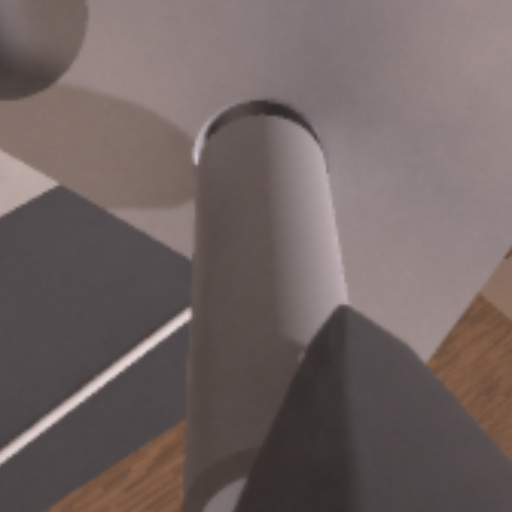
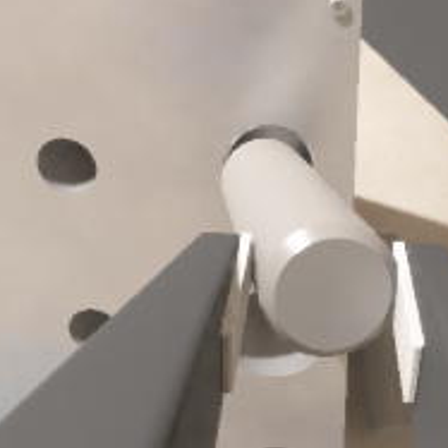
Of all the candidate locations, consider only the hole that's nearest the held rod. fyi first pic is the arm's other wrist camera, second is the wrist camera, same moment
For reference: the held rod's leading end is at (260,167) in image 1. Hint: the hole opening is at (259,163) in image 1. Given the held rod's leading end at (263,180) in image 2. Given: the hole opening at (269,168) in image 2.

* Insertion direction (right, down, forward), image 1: [0.08, -0.45, 0.89]

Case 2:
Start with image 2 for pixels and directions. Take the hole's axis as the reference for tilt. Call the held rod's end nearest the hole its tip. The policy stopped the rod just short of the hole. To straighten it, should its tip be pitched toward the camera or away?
Its tip should be pitched toward the camera.

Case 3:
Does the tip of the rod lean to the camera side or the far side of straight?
It leans to the far side, by 15°.

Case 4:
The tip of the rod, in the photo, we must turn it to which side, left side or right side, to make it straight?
right
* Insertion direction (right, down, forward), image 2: [0.05, -0.51, 0.86]
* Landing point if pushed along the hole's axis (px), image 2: (265,168)
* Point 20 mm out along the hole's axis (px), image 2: (264,202)

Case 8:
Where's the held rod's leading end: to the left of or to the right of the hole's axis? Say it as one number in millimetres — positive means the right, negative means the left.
-1.0
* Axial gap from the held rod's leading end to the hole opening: 7.6 mm
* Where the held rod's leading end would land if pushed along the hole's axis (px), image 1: (263,159)
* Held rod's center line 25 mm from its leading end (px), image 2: (277,203)
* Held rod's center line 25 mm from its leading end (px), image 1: (265,243)
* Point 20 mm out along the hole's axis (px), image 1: (253,187)

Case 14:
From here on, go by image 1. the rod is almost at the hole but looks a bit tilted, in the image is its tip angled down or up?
its tip is angled up.

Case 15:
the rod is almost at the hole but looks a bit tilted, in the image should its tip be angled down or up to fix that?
its tip should be angled down.

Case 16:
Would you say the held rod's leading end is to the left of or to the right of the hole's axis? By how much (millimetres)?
Right, 0.6 mm
